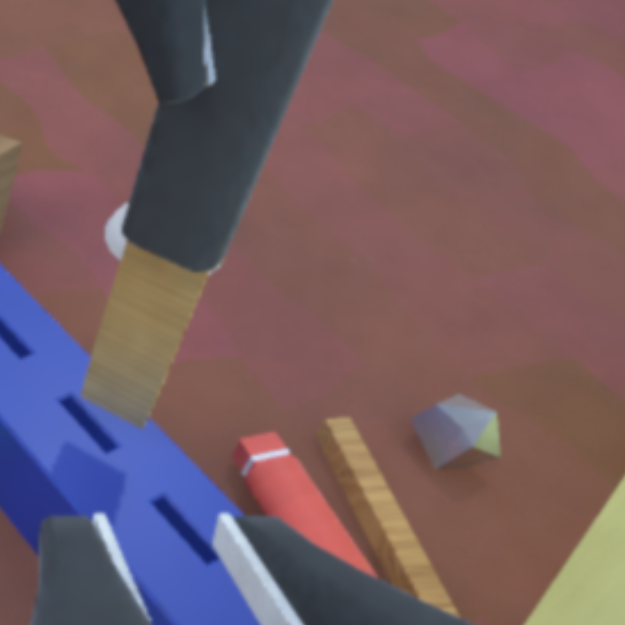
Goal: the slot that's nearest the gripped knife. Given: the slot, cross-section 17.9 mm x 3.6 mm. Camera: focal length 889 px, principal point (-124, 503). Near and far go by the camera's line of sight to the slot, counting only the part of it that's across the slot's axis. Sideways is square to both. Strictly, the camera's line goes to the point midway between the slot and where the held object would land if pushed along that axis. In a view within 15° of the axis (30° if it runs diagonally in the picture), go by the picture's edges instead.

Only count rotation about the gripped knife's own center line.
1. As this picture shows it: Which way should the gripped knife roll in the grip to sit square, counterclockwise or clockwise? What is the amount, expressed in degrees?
6 deg clockwise
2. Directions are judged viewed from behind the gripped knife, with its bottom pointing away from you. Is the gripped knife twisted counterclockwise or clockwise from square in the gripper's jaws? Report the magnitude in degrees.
6 deg counterclockwise
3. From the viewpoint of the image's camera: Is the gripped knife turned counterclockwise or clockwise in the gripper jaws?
counterclockwise
